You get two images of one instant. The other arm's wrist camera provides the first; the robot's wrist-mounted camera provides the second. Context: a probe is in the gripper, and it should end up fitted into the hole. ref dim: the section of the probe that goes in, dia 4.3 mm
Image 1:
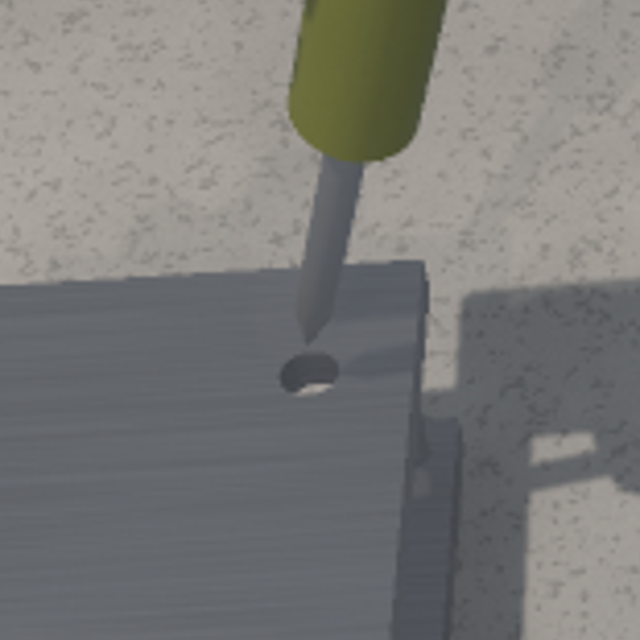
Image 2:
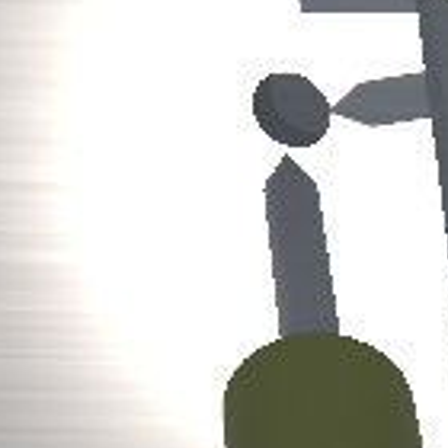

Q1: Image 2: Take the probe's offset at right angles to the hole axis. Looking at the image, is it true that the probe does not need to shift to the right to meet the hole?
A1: Yes

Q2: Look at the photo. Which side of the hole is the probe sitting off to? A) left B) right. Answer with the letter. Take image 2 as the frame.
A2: B

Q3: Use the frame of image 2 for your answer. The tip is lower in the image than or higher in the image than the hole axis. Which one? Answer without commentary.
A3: Lower

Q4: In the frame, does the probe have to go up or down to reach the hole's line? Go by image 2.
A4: It has to go up in the frame.

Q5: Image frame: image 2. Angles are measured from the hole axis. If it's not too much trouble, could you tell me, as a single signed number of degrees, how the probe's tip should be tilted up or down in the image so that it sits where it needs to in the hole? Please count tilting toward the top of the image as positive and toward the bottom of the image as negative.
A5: -10°

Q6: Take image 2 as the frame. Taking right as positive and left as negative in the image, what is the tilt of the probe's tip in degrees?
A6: -17°

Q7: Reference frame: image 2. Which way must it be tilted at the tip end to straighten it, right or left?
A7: right
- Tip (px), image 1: (307, 342)
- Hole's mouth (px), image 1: (309, 373)
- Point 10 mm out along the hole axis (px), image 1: (291, 308)
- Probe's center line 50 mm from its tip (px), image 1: (367, 42)
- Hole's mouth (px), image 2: (291, 110)
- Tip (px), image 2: (286, 157)
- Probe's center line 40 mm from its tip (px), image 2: (320, 411)
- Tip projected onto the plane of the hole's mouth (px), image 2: (310, 134)
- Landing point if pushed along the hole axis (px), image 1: (319, 386)
